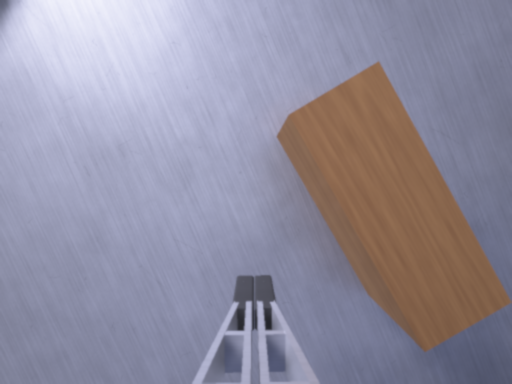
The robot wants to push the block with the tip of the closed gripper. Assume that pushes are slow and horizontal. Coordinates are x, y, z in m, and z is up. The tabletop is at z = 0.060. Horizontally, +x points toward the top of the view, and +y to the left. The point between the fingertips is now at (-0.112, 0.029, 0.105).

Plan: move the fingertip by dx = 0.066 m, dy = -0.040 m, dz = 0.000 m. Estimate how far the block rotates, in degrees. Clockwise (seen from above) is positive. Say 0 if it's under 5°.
23

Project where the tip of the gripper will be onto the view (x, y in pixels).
(342, 140)

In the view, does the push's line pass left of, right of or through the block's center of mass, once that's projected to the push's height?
Left of it

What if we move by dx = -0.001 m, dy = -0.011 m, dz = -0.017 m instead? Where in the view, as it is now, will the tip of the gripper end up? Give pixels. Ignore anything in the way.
(275, 273)

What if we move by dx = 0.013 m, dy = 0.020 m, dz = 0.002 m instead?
(209, 257)

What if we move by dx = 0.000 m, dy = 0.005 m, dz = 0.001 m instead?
(244, 285)

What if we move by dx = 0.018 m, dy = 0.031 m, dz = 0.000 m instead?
(187, 246)

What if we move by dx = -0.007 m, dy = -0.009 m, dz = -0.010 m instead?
(271, 289)

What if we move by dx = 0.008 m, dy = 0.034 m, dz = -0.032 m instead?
(195, 249)

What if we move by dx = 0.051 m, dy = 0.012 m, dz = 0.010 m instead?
(225, 174)
